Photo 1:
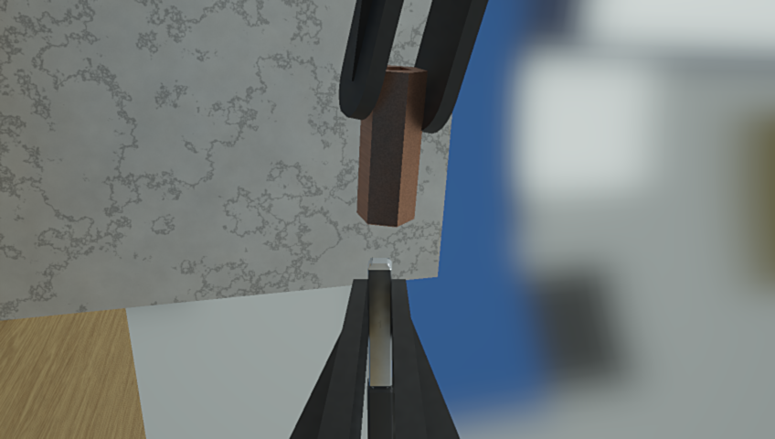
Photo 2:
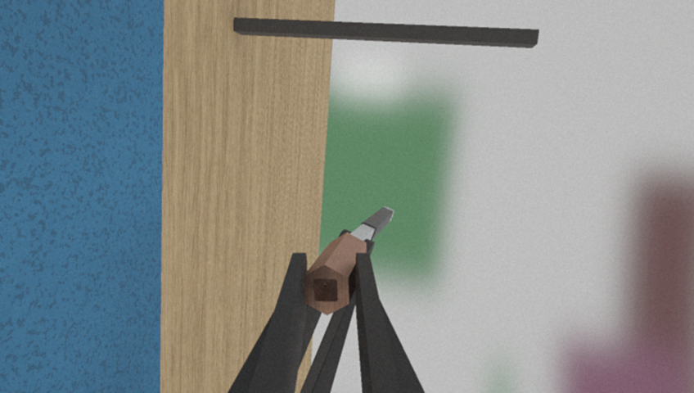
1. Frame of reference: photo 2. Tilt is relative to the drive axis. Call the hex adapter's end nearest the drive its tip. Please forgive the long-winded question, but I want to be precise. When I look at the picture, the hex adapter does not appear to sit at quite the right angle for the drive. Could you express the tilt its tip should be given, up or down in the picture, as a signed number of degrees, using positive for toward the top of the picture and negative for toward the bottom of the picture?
-6°
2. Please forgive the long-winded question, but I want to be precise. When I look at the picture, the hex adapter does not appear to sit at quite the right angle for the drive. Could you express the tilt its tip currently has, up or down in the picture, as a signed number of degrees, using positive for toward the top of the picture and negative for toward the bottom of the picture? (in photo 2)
+6°
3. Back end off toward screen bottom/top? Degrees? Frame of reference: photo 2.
Toward screen bottom, 6°
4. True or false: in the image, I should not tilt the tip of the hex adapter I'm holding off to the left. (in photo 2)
True
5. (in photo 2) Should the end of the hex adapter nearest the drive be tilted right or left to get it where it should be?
right
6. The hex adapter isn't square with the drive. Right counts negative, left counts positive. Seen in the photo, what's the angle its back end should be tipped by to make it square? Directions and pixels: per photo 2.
2°
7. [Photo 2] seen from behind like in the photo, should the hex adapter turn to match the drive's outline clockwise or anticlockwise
clockwise
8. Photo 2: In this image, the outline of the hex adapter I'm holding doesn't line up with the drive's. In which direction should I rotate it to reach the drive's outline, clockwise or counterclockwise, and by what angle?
Clockwise, 23°.
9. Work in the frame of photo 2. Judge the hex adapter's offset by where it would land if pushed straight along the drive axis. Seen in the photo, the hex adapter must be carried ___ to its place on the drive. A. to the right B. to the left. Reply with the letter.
B
